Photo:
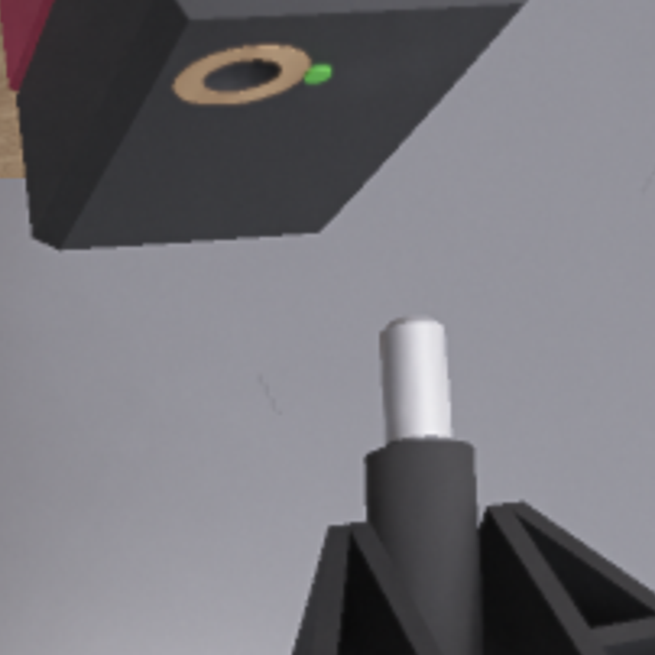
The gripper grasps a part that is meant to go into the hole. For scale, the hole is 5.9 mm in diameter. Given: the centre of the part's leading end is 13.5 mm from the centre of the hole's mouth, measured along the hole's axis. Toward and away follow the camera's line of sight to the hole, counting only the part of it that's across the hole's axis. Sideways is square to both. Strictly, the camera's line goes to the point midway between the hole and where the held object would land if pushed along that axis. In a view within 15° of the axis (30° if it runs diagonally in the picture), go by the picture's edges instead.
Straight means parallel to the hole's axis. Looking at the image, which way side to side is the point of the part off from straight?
Right
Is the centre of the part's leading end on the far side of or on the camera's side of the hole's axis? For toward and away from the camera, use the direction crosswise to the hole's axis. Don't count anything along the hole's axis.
Far side
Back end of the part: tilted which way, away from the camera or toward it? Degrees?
Toward the camera, 4°
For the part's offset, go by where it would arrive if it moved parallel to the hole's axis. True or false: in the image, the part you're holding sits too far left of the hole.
False
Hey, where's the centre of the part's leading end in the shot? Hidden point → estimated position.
[411, 323]
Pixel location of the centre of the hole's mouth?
[242, 75]
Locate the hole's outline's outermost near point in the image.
[237, 60]
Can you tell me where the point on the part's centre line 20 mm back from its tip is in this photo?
[423, 565]
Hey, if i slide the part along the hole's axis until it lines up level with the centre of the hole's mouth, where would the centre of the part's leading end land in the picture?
[383, 168]
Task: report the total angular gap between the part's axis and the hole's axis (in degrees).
7°
